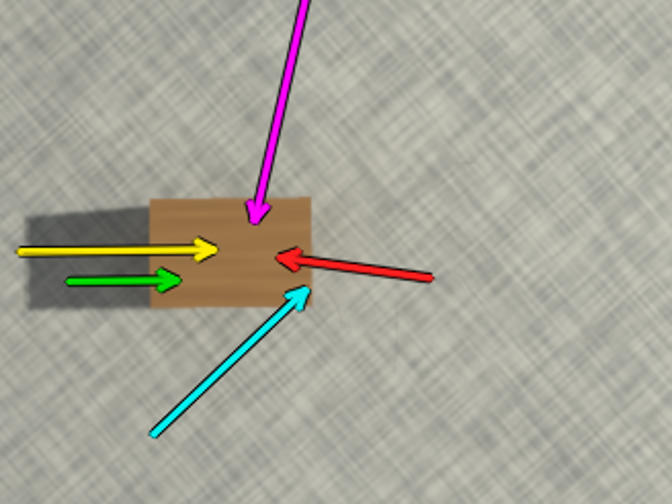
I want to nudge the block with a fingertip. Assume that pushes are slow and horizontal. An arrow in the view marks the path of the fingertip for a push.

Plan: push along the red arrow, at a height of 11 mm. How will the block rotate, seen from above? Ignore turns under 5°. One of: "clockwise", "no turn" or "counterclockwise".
no turn

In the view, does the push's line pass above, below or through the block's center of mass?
Through it

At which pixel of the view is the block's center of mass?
[227, 250]
